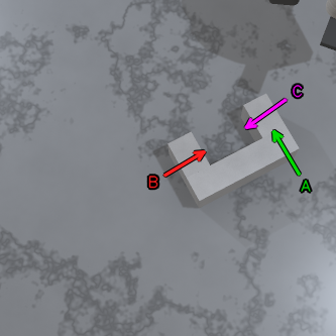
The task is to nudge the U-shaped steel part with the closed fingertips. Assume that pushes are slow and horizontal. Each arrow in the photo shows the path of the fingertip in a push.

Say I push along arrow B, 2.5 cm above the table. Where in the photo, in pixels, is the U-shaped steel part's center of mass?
(235, 156)

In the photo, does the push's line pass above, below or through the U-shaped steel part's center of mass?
Above it

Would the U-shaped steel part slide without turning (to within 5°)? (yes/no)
no
